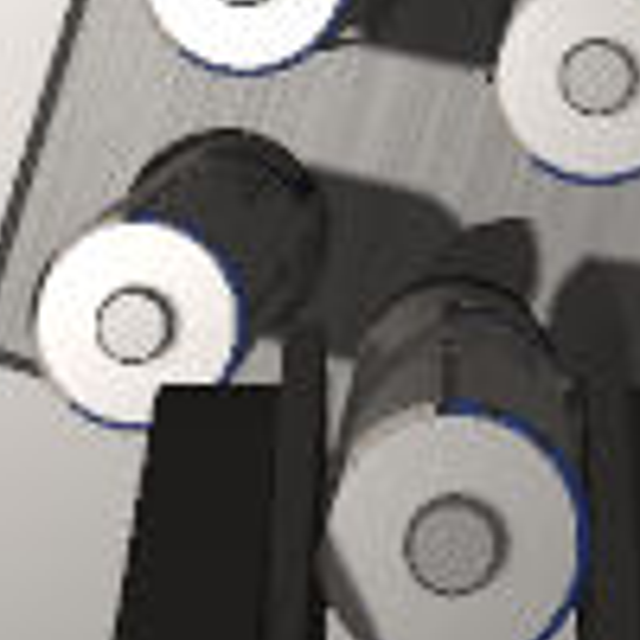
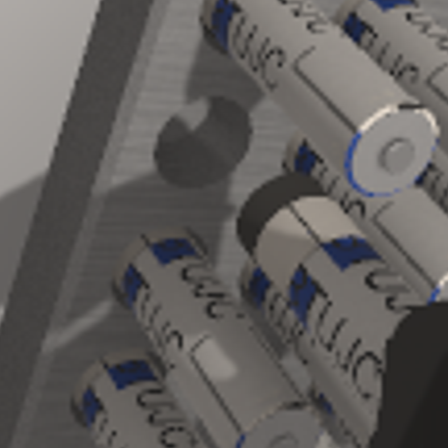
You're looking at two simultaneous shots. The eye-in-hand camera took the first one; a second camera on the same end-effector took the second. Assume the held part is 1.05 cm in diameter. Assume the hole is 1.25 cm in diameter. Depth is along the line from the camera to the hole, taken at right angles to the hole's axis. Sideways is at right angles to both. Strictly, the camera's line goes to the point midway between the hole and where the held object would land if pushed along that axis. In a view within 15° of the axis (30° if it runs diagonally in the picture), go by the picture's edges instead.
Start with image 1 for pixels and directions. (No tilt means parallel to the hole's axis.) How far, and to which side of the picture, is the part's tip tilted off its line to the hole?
3° to the left
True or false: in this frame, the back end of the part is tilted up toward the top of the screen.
True
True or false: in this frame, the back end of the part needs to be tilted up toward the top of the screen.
False
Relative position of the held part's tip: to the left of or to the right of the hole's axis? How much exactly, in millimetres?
2.4 mm left
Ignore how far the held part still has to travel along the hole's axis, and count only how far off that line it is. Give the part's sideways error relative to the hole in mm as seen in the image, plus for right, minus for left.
-2.4 mm
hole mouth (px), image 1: (513, 325)
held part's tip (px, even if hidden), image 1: (455, 376)
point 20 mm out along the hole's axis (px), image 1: (500, 385)
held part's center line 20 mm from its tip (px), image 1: (454, 438)
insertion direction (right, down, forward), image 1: [0.03, 0.05, 1.00]
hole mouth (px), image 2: (204, 143)
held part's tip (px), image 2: (278, 211)
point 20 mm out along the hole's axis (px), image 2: (278, 235)
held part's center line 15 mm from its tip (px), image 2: (347, 295)
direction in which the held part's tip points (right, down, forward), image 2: [-0.56, -0.49, 0.67]
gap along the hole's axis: 19.0 mm
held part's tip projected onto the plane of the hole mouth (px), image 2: (207, 125)
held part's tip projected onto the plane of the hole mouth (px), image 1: (472, 319)
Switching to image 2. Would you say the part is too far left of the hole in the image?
No
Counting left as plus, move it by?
1.6 mm
